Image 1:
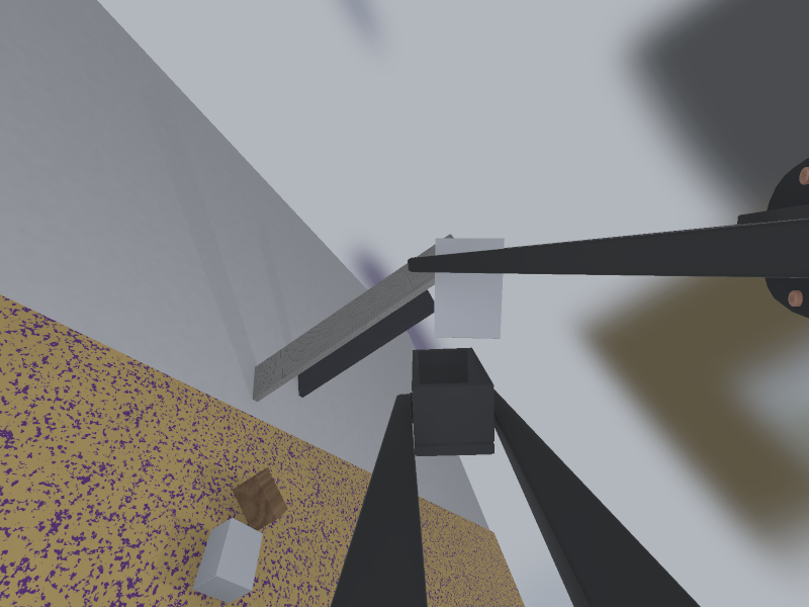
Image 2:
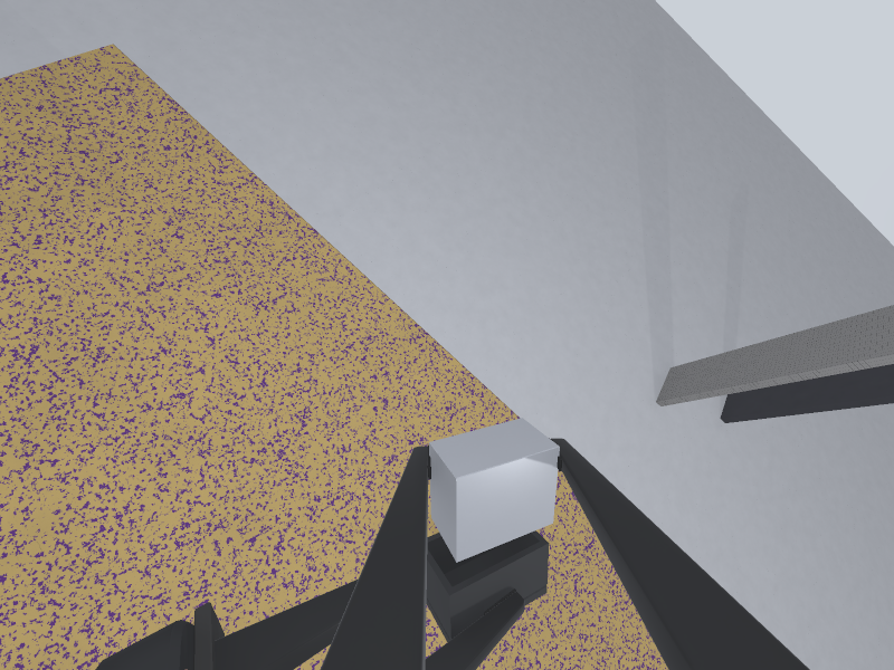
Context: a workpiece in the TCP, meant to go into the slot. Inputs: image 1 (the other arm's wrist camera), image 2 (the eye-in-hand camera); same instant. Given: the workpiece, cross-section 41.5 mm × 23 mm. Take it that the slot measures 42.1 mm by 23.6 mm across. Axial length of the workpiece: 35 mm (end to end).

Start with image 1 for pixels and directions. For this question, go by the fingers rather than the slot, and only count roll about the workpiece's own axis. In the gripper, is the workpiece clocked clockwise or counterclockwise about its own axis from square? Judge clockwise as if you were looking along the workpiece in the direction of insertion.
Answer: counterclockwise
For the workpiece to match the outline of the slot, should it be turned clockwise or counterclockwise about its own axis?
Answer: counterclockwise
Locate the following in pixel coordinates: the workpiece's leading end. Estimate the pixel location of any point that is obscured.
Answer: (463, 325)
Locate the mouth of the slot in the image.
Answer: (446, 364)
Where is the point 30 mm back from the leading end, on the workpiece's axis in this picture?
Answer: (465, 251)
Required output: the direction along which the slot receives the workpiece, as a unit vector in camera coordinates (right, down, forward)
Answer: [0.05, 0.99, 0.15]
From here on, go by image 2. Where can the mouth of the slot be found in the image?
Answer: (482, 542)
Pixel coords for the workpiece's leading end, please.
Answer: (491, 520)
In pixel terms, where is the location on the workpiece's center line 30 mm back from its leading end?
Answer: (493, 454)
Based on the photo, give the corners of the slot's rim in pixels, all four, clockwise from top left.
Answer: (424, 543), (505, 507), (540, 541), (452, 587)
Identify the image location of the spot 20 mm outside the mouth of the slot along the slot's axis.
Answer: (481, 501)
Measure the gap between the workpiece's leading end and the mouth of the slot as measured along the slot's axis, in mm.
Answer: 16.3 mm
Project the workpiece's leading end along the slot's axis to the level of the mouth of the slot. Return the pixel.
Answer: (491, 555)
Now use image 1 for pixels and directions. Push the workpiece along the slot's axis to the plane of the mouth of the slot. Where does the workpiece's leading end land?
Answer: (464, 364)
